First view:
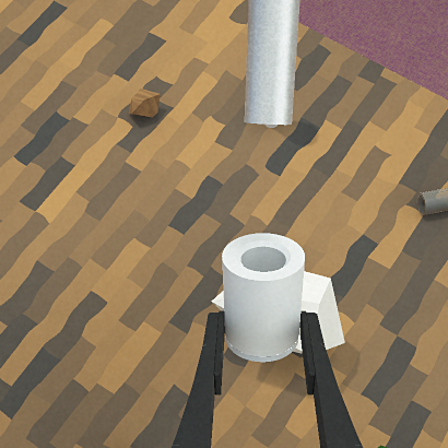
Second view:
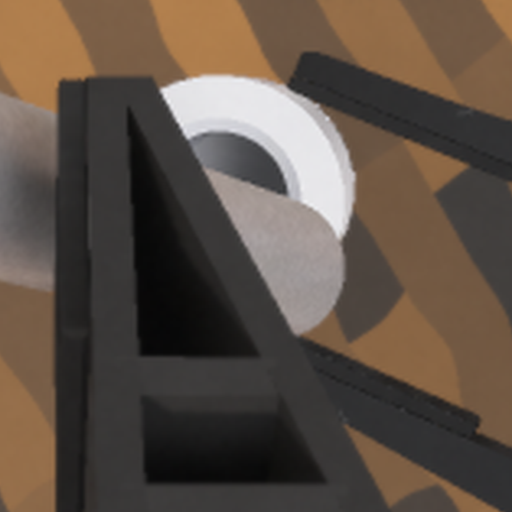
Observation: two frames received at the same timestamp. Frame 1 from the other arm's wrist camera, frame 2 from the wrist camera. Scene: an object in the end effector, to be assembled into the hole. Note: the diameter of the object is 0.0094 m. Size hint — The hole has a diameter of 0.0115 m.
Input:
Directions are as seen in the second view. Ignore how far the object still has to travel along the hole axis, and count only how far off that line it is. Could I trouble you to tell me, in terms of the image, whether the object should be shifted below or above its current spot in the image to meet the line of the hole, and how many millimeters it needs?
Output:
Above, 2.7 mm

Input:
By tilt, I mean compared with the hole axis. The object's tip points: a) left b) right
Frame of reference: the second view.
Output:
b

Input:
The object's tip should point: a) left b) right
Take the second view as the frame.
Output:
a

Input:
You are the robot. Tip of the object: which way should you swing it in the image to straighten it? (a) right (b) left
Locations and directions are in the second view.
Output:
b

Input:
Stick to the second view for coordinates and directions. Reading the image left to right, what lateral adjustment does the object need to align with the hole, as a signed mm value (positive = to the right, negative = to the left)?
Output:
-7.1 mm

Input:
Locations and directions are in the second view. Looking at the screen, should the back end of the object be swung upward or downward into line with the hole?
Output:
downward
